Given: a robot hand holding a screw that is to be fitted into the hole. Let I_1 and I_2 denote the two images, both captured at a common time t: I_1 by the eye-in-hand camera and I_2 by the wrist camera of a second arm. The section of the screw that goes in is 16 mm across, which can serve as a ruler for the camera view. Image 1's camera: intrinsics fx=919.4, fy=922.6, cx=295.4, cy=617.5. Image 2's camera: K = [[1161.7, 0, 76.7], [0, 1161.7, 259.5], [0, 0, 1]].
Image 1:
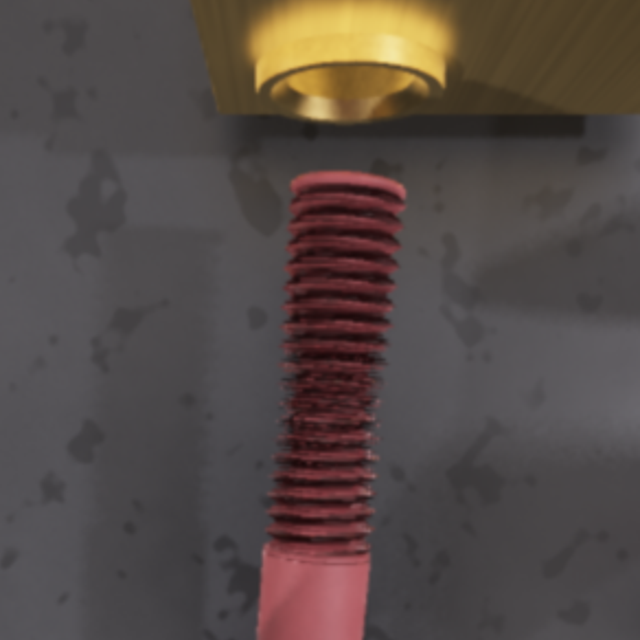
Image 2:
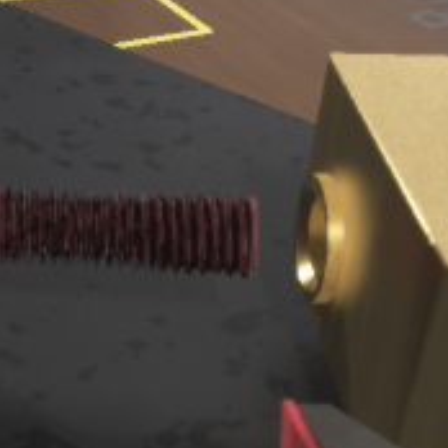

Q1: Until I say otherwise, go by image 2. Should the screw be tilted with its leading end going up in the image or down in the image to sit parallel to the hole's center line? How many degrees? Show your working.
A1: Leading end at (253, 237)
30 mm back along its center line: (94, 229)
If it were straight, that would be at (95, 235)
The difference has a component of 6.0 px up in the image
At about 5.3 px/mm, that's 6.0 / 5.3 = 1.1 mm
Its tail end leans asin(1.1 / 30) = 2° that way, so its leading end points down in the image
So: Up, 2°
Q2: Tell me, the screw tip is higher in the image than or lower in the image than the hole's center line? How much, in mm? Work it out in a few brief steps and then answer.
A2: Leading end at (253, 237), hole at (310, 238)
Gap along the axis ≈ 11.0 mm
Pushed straight in, it lands at (310, 238)
Its miss has a component of 0.2 px down in the image
Scale that way ≈ 5.26 px/mm
Offset = 0.2 / 5.26 = 0.0 mm
So: 0.0 mm
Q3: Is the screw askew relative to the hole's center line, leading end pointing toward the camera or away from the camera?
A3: Toward
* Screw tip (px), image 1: (348, 185)
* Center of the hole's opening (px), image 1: (349, 95)
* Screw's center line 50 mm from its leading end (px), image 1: (316, 556)
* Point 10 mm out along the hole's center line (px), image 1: (348, 177)
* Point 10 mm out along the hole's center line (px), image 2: (258, 237)
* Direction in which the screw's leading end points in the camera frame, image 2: [1.00, 0.05, 0.00]
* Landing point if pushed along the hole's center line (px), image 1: (349, 95)
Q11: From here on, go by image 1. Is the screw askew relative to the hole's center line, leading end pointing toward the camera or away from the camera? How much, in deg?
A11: 0°
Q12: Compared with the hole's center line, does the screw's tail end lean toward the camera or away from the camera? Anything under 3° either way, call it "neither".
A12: neither
